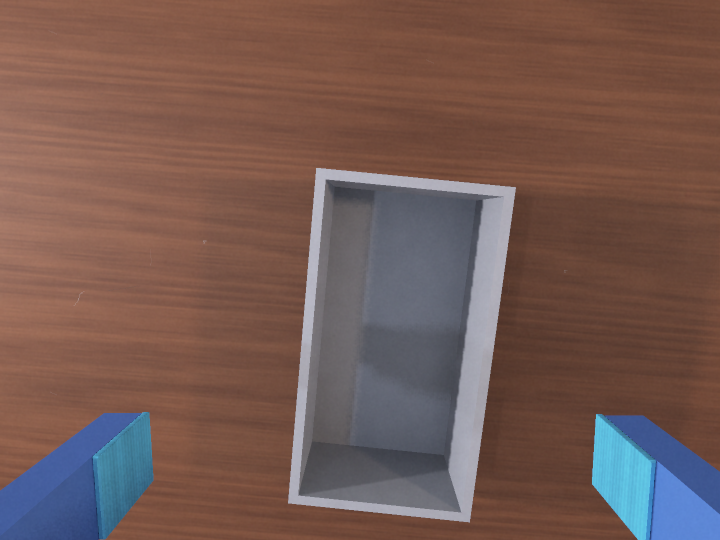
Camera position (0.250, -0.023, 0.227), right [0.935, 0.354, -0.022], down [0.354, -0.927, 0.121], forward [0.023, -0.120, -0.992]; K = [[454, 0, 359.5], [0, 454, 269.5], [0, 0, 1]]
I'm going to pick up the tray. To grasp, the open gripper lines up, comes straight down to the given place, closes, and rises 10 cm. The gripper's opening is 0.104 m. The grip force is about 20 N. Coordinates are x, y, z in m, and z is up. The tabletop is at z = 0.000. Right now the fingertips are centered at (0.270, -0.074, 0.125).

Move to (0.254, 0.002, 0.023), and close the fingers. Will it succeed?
No
